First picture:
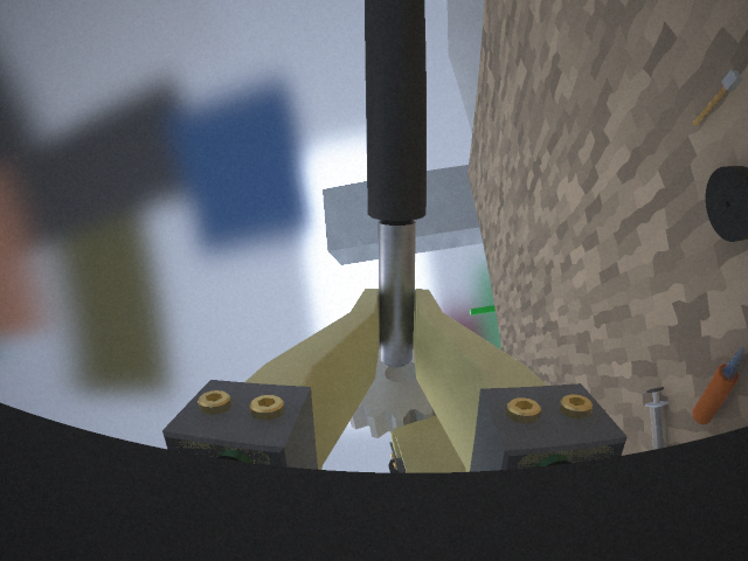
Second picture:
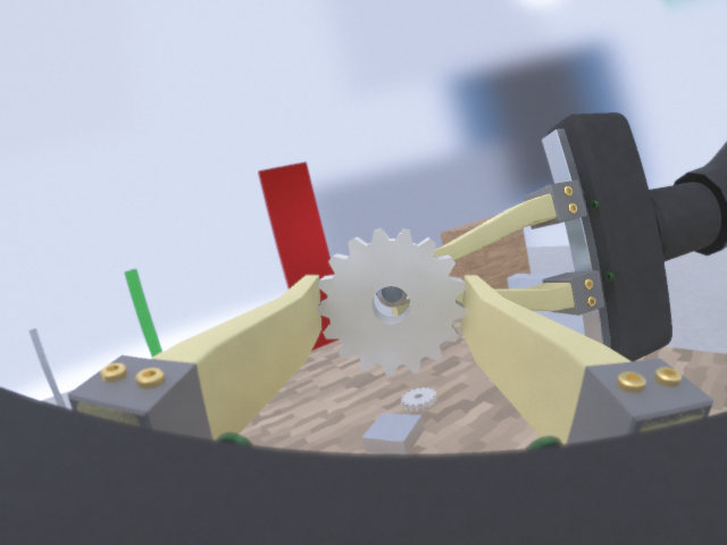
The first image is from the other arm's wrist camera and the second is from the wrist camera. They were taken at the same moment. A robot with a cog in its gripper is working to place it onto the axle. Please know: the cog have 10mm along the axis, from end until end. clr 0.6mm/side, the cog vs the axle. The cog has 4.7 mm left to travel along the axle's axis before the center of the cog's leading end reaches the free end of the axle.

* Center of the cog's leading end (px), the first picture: (402, 371)
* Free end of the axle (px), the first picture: (396, 361)
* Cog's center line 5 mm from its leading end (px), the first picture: (403, 381)
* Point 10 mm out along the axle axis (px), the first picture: (395, 384)
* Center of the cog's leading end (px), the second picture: (392, 299)
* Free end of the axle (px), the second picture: (392, 292)
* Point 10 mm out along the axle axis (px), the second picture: (392, 293)
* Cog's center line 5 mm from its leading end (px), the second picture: (391, 302)
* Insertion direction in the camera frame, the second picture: [0.07, 0.00, 1.00]
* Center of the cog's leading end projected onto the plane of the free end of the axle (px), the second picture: (392, 298)
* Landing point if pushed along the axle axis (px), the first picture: (402, 360)
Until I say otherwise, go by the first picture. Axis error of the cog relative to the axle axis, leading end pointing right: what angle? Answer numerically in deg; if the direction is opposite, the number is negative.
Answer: -7
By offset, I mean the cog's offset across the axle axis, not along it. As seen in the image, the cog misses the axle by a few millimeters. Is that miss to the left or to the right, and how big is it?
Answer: To the right, 2 mm
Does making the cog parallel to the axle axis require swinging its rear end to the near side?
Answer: Yes
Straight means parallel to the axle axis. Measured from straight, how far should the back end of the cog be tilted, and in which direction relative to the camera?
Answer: 3°, toward the camera
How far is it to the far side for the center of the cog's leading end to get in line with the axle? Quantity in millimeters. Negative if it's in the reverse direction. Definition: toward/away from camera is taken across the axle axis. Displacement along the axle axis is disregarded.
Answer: -1
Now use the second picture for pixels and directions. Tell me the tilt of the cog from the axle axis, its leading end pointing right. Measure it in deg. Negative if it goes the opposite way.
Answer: 2
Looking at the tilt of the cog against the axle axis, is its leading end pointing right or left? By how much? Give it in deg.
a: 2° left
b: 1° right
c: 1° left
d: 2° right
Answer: d
